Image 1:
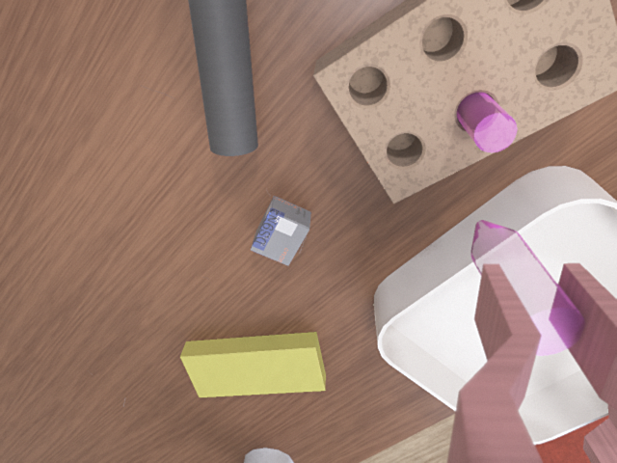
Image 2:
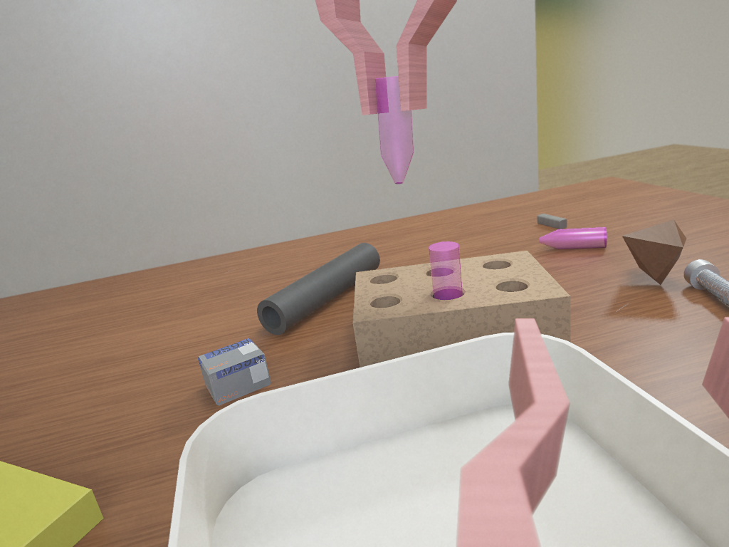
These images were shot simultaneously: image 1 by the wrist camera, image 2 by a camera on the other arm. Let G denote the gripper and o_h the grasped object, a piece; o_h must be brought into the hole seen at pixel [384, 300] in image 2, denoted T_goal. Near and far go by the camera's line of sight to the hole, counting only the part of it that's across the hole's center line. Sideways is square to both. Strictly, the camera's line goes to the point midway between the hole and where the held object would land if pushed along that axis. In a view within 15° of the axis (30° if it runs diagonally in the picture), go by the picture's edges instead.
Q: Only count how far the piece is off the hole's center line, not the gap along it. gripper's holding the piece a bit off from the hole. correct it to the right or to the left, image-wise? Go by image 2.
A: to the left
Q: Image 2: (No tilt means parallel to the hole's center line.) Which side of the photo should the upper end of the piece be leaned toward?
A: The left.
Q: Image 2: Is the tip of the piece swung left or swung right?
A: It's swung left.
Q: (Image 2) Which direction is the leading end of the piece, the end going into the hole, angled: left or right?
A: left
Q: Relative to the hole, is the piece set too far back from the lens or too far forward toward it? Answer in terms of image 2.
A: Too far forward toward the lens, 9.6 mm.
